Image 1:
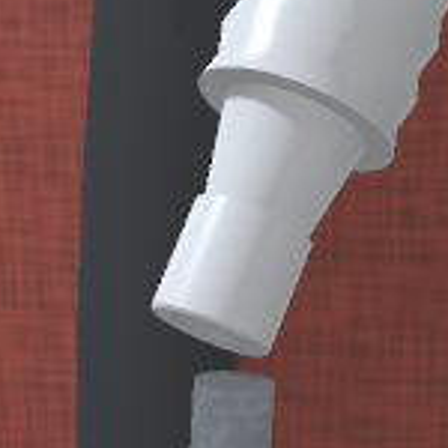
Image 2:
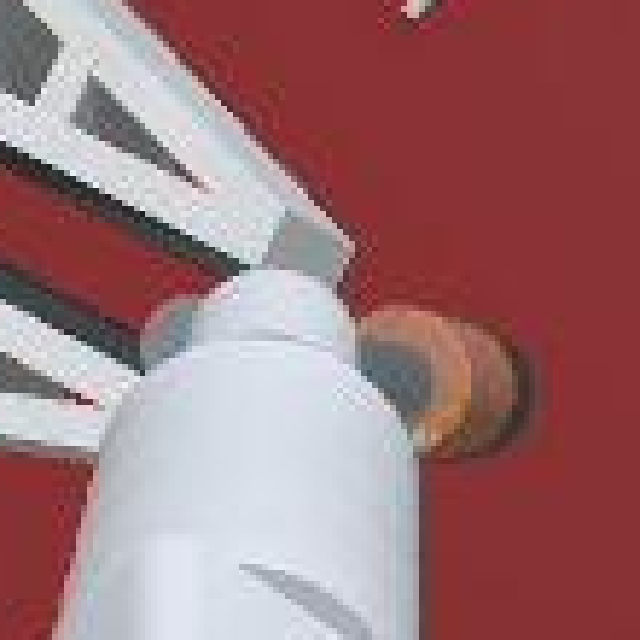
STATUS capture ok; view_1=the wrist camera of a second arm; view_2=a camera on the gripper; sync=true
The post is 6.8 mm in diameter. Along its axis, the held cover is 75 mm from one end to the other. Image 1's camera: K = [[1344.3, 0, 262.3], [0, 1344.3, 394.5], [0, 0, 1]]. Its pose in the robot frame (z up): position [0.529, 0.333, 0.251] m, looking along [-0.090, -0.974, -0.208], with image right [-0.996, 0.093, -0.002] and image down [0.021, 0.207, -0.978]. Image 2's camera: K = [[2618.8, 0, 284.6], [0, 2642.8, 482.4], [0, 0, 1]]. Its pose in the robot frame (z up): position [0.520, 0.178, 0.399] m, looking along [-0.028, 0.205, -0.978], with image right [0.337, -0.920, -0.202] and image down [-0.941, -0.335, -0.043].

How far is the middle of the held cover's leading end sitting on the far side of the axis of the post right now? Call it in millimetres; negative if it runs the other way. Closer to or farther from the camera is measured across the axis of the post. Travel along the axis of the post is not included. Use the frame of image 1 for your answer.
6.2
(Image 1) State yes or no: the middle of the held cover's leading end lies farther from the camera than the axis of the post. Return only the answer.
yes
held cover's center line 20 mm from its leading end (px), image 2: (257, 482)
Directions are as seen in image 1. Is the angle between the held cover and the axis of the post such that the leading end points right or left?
left
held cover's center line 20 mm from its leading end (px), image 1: (292, 130)
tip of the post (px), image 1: (234, 380)
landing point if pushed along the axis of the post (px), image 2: (284, 349)
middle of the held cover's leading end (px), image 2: (273, 347)
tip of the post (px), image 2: (188, 346)
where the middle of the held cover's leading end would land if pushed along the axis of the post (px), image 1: (207, 362)
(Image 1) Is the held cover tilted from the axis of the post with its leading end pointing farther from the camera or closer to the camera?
closer
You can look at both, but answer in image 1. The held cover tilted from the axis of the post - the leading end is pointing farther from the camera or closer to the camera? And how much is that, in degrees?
22° closer
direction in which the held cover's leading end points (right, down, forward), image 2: [0.04, -0.44, 0.90]
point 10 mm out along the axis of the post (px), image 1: (241, 263)
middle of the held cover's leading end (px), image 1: (208, 332)
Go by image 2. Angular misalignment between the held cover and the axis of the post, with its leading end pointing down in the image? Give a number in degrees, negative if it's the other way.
-23
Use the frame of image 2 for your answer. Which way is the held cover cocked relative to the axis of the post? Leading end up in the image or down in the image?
up
